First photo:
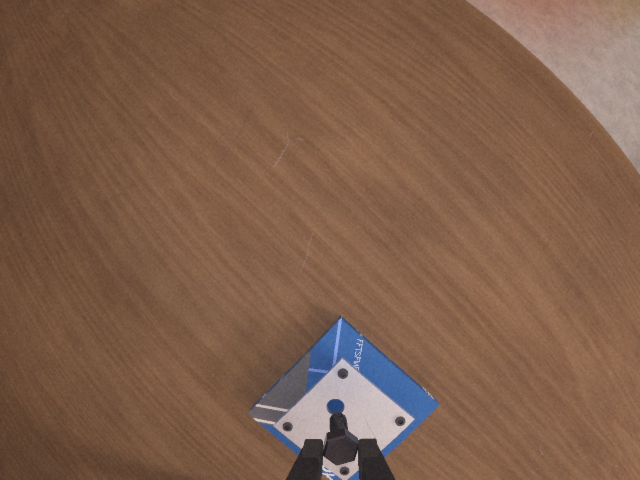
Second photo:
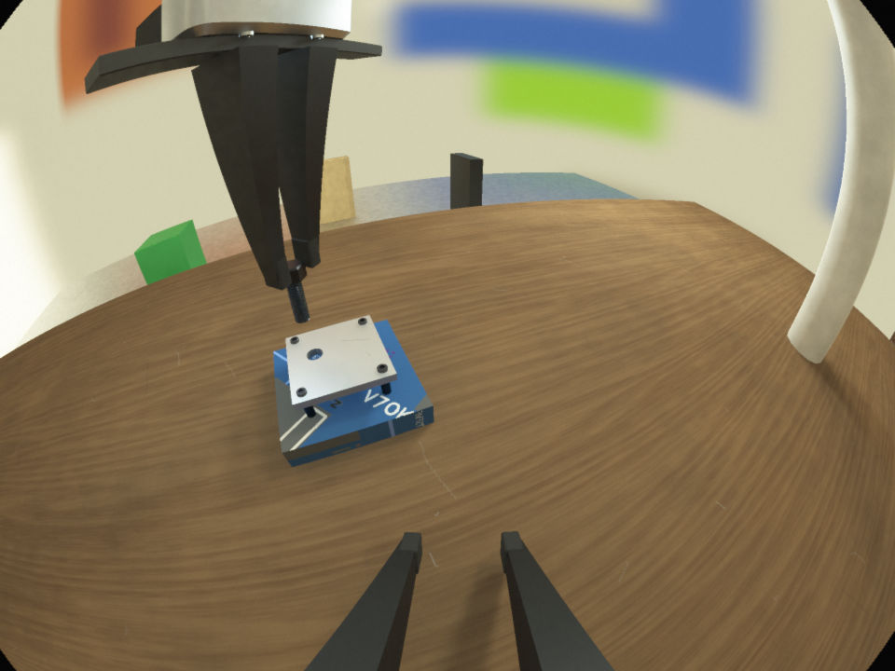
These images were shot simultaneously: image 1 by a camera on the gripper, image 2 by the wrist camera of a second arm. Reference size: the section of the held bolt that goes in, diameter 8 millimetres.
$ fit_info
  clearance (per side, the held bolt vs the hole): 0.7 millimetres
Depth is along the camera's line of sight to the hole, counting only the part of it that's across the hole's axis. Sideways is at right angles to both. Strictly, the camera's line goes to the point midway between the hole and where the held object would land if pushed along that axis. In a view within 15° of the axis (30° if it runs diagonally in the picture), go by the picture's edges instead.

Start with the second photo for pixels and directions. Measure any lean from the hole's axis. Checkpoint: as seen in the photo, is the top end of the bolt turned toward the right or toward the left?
right

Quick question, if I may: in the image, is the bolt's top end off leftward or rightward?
It is off 2° rightward.

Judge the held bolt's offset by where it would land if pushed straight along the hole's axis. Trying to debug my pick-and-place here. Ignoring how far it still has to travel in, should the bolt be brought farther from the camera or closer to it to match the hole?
Closer

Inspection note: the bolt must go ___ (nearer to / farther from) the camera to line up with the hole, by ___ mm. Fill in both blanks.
Nearer to, 2.8 mm
